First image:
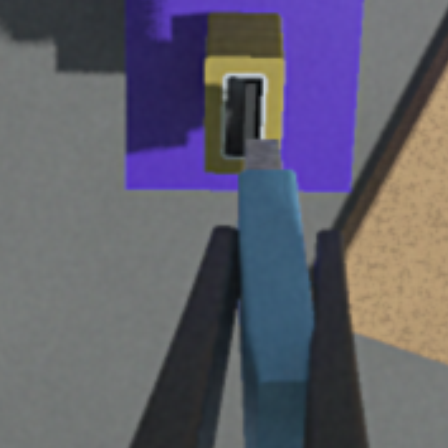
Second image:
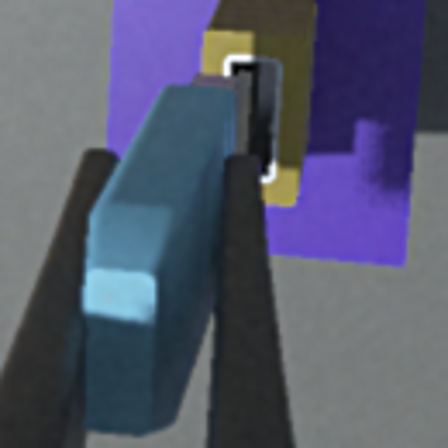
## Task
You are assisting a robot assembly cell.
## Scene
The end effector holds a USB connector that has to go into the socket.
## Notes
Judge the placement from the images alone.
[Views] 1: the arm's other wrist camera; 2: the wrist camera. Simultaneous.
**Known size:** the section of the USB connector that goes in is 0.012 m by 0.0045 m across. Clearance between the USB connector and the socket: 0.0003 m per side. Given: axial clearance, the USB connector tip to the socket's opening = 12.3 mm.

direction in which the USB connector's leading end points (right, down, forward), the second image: [0.12, -0.15, 0.98]
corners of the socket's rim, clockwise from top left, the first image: [226, 76], [263, 76], [260, 156], [224, 156]
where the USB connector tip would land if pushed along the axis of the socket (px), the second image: [229, 93]
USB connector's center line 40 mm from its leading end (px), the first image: [278, 375]
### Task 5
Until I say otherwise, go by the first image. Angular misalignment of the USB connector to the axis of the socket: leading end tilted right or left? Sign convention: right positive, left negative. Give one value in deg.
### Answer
-2
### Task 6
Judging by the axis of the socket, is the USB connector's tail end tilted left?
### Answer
no
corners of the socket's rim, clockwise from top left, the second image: [229, 58], [278, 63], [270, 178], [222, 174]
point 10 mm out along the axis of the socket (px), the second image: [240, 151]
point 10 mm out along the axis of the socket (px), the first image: [243, 152]
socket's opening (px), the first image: [243, 117]
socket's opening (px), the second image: [250, 118]
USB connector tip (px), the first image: [261, 178]
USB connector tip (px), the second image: [215, 132]
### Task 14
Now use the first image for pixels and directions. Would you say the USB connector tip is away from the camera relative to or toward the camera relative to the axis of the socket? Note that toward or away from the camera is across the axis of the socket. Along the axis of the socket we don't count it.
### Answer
away
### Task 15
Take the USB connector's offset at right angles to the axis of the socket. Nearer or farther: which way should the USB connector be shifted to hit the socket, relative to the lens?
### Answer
Nearer
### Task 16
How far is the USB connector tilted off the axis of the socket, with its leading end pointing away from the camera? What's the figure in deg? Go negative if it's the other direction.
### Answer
0
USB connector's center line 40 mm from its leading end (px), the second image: [140, 303]
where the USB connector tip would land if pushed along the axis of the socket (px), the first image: [259, 133]
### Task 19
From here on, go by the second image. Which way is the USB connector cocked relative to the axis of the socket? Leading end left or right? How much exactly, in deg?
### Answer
right, 2°
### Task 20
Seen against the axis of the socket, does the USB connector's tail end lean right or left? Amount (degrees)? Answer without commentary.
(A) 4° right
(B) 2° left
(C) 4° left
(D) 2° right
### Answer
B
